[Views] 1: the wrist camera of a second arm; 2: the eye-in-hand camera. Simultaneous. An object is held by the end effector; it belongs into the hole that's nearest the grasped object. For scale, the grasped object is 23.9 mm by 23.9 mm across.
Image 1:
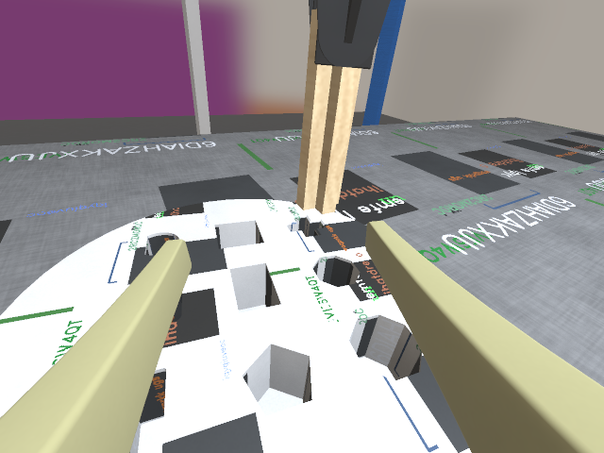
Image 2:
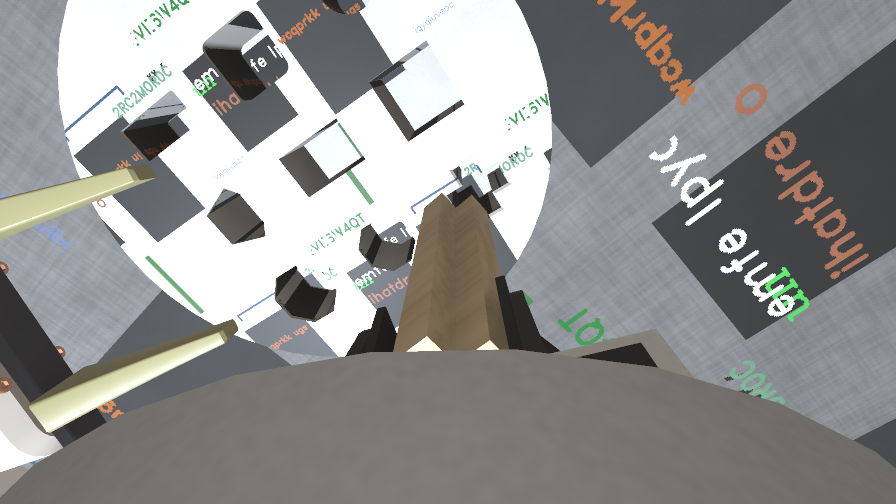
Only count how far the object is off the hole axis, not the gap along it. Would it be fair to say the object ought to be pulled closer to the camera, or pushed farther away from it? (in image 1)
pushed

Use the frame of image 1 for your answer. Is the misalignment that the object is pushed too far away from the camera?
No

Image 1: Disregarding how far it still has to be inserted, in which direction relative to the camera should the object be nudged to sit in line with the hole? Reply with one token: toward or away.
away

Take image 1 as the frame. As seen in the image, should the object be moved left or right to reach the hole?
Left

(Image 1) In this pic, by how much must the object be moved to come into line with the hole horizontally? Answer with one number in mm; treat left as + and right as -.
+5.6 mm

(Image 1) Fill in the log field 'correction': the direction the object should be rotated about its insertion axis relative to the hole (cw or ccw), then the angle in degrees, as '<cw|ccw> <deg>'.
cw 9

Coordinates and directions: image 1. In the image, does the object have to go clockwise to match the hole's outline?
Yes.

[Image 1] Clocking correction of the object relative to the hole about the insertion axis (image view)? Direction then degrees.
CW 9 deg

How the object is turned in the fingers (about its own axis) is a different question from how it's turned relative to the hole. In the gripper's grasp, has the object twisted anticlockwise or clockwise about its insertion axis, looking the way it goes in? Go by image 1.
Anticlockwise

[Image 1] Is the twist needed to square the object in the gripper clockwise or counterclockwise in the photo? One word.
clockwise
